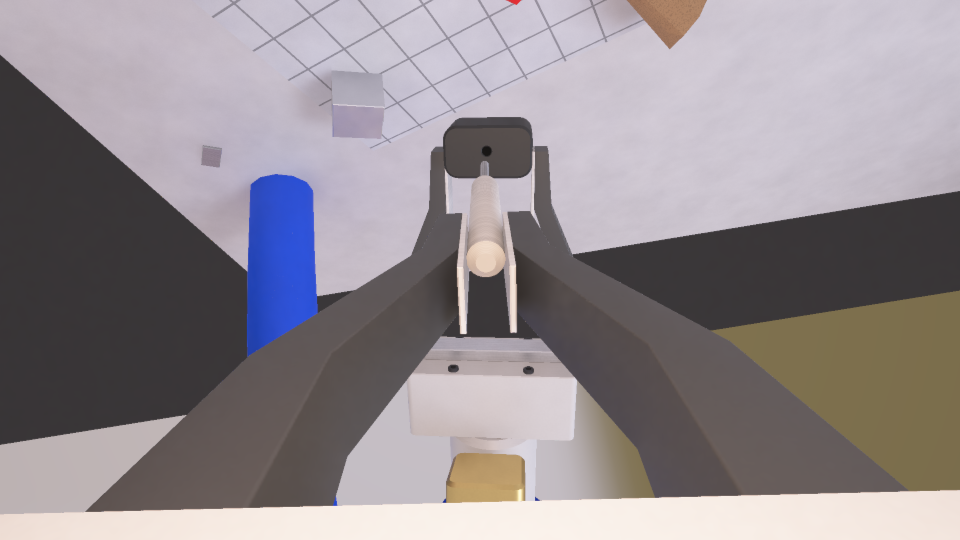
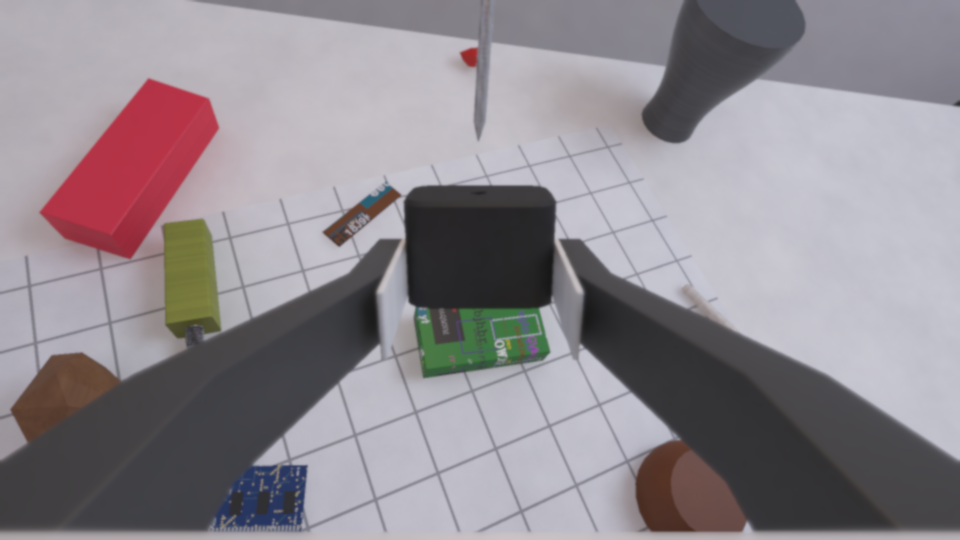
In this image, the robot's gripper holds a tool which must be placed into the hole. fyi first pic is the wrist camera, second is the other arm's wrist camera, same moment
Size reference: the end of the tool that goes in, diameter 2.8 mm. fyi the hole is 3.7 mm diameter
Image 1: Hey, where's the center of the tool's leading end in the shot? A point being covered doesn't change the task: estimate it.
[484, 162]
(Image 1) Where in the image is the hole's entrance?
[486, 151]
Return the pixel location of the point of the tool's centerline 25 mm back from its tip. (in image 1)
[484, 179]
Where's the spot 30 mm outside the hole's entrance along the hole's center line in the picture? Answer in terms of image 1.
[480, 168]
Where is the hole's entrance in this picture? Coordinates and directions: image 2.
[478, 192]
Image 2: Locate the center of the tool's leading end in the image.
[478, 141]
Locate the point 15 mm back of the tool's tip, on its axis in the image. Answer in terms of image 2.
[483, 68]
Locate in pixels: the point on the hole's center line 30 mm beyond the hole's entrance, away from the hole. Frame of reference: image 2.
[478, 51]
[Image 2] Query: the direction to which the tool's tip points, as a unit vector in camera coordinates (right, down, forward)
[-0.07, 0.93, 0.36]
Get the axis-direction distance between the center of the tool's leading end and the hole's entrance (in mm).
11.7
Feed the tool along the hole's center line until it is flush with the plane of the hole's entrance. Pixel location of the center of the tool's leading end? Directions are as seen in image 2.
[478, 193]
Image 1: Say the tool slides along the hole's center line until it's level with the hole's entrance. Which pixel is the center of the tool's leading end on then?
[486, 155]
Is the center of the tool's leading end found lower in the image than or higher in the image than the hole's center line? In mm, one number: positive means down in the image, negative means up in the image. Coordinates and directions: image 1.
1.7
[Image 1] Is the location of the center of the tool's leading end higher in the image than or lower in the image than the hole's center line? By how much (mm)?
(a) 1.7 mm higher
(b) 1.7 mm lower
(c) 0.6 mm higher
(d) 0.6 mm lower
b
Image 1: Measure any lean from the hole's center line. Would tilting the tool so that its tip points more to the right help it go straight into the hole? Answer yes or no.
yes
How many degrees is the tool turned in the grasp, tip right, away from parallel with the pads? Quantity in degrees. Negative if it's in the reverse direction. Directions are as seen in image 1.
0
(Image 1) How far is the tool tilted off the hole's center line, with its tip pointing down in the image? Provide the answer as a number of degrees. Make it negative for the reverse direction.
-1
